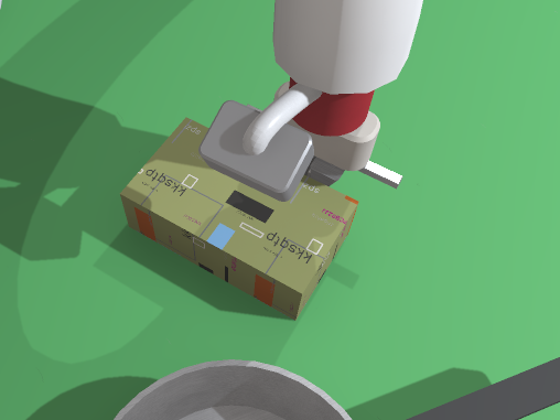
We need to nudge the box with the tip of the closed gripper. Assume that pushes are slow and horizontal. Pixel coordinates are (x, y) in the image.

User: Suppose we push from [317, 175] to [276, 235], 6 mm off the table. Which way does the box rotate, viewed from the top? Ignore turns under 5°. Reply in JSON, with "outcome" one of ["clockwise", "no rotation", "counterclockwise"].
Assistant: {"outcome": "clockwise"}

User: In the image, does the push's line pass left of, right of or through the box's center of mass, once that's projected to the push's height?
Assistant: Right of it

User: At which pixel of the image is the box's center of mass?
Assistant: [238, 214]

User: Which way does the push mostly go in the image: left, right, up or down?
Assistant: down
